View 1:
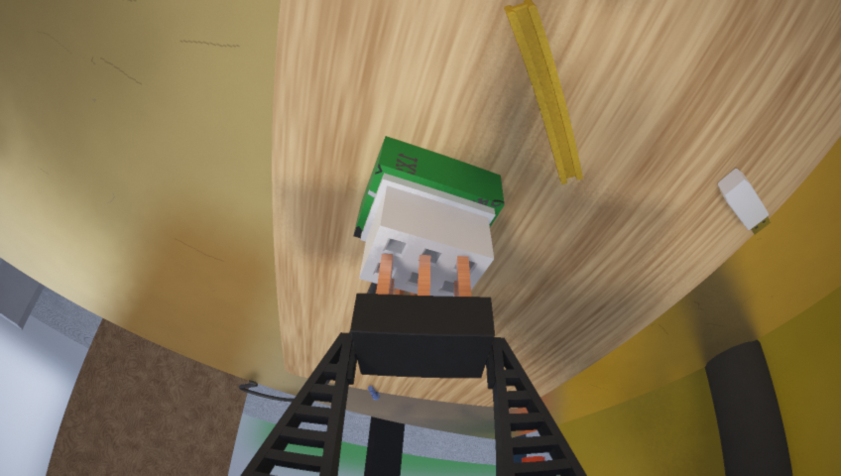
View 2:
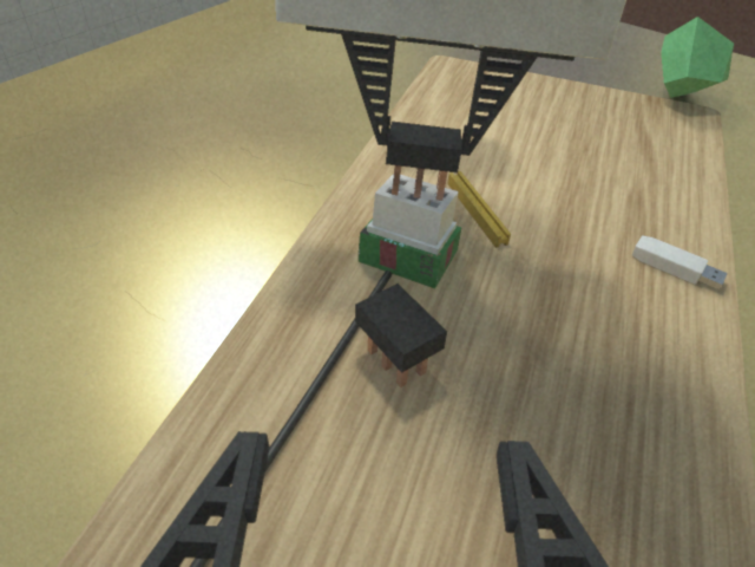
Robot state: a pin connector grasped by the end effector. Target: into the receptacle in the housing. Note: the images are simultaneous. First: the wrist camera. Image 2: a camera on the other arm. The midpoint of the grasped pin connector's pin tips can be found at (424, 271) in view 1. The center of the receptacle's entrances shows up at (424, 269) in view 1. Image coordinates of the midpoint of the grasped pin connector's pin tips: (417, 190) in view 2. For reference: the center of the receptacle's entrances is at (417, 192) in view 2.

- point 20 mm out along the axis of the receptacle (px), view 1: (422, 318)
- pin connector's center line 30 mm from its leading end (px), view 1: (421, 350)
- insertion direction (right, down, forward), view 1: [0.03, -0.68, 0.74]
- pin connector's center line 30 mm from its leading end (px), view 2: (424, 139)
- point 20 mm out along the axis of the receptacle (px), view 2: (421, 159)
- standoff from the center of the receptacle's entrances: 1.1 mm
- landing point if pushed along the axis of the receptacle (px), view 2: (417, 192)
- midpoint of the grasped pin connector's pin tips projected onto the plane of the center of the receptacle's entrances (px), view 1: (424, 269)
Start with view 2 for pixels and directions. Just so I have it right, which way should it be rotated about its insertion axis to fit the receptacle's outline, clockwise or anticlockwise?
Clockwise
